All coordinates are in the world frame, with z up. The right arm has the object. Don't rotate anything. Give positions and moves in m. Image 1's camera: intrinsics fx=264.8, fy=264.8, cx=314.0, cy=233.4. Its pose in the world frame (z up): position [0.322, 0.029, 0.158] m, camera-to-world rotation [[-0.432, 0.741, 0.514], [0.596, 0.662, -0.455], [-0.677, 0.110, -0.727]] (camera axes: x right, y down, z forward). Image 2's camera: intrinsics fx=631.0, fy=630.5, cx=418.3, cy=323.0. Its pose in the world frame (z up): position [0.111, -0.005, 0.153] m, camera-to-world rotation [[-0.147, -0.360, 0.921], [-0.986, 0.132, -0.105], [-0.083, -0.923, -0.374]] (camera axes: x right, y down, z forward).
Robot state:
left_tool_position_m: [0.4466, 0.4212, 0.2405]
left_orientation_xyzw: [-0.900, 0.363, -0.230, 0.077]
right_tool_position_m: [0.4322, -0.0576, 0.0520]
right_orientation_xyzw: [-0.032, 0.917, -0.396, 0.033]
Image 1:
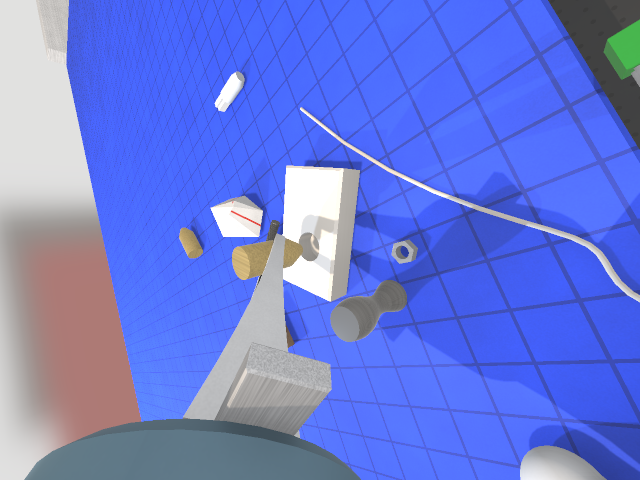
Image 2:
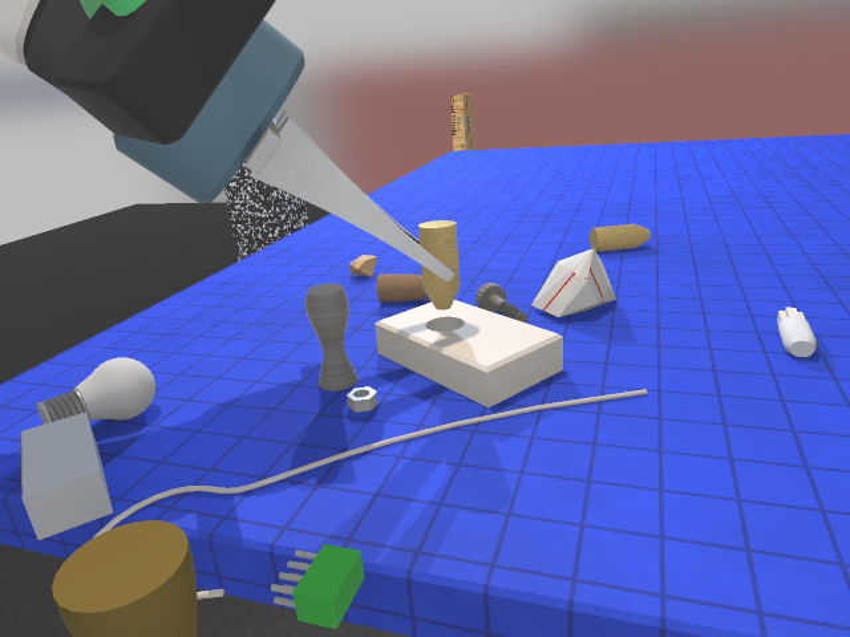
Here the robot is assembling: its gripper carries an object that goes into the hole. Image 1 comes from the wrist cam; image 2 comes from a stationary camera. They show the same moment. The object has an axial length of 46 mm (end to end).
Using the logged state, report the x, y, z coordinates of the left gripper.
[0.4466, 0.4212, 0.2405]

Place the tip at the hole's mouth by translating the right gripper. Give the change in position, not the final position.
[-0.0002, -0.0002, -0.0097]
